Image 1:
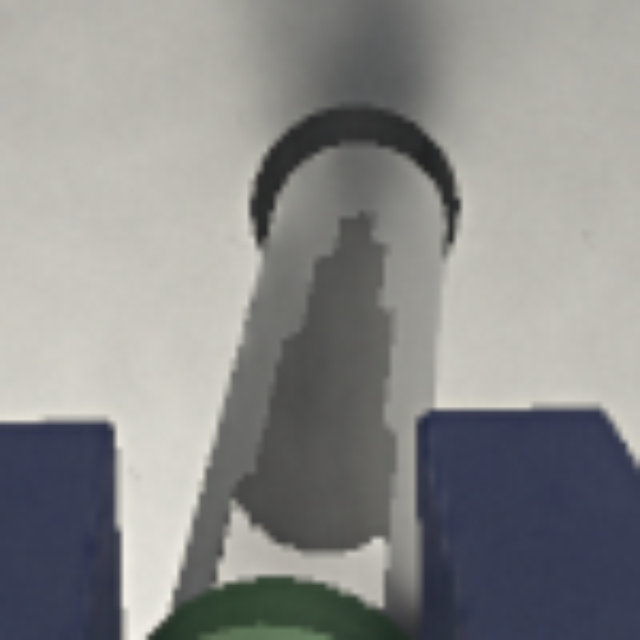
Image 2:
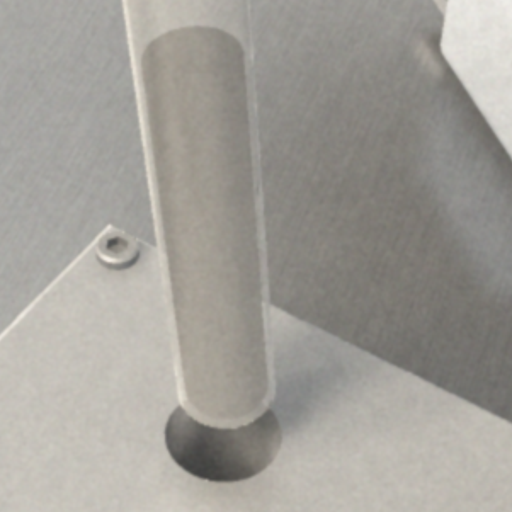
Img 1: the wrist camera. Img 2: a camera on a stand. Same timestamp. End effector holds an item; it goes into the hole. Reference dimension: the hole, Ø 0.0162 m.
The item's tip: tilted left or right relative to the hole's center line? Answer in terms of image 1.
right

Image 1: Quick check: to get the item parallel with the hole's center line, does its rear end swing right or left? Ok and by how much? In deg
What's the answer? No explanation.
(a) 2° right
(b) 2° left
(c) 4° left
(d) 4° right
d

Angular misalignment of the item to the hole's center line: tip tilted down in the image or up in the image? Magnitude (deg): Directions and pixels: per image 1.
up, 4°

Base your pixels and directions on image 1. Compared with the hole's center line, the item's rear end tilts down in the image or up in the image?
down
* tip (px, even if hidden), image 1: (359, 225)
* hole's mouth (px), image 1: (355, 209)
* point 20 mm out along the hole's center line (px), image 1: (364, 261)
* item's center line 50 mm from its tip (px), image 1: (326, 432)
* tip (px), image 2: (227, 394)
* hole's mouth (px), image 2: (223, 434)
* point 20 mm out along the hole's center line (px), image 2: (227, 339)
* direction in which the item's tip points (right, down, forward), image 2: [0.09, 0.63, 0.77]
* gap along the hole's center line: 8.6 mm
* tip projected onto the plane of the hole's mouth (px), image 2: (225, 433)
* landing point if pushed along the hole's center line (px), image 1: (356, 204)

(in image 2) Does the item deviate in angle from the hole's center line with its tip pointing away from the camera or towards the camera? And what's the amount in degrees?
0°
